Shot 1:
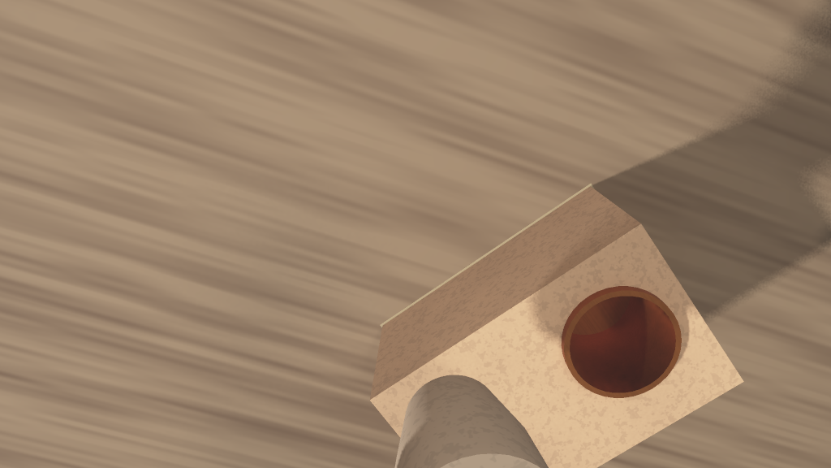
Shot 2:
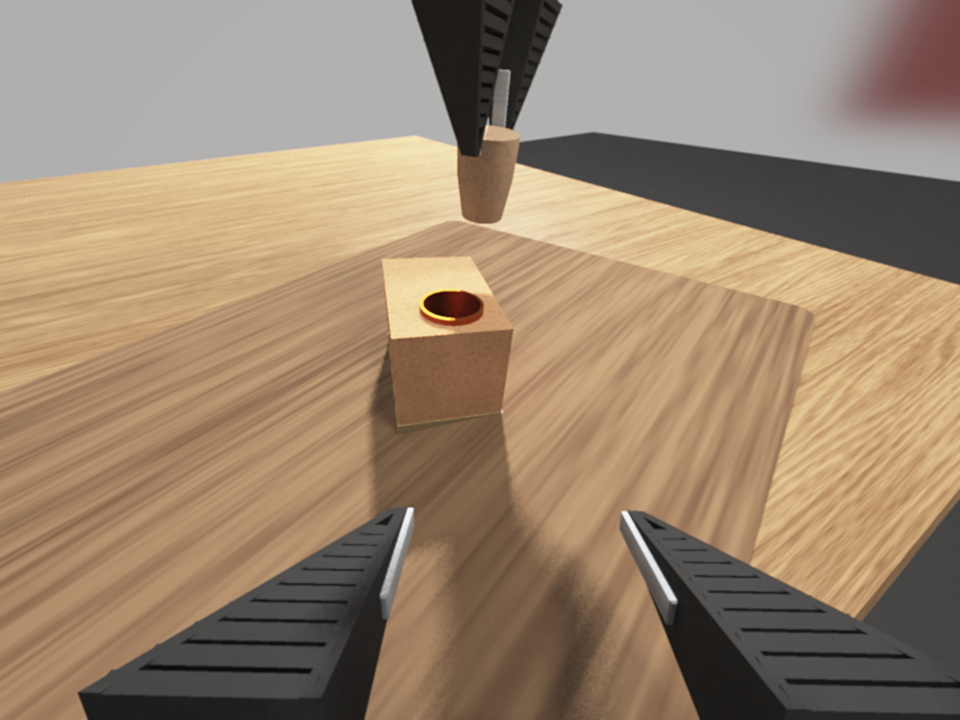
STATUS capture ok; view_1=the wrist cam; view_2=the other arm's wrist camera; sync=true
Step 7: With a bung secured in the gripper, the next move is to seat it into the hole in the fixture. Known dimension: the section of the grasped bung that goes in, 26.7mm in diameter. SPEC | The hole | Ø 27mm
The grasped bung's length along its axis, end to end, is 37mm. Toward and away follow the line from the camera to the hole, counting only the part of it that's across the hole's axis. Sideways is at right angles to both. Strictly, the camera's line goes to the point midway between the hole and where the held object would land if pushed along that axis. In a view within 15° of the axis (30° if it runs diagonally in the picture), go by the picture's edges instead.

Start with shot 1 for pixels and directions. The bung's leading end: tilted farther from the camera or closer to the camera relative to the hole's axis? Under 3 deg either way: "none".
none
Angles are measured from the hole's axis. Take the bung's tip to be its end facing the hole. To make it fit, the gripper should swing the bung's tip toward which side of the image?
Right
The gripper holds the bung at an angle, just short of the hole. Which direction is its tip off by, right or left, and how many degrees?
Left, 6 degrees
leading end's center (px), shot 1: (452, 419)
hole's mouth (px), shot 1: (622, 345)
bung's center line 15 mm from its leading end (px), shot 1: (463, 457)
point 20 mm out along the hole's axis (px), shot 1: (648, 383)
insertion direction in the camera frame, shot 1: [0.02, -0.26, 0.97]
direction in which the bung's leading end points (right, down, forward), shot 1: [-0.08, -0.21, 0.97]
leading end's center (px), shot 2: (481, 215)
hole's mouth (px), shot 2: (452, 303)
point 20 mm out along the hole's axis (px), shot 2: (453, 262)
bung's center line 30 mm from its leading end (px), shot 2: (487, 150)
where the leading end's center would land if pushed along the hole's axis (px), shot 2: (478, 268)
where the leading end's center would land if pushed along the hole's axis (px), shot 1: (448, 360)
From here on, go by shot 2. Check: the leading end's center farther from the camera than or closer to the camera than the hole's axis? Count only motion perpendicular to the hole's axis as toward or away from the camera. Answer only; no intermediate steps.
farther
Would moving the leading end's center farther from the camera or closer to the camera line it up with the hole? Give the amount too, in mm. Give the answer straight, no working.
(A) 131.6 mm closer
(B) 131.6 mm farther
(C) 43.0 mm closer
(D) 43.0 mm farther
C
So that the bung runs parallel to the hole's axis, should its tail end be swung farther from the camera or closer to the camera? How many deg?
farther, 6 deg
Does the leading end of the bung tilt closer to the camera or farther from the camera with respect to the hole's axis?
farther
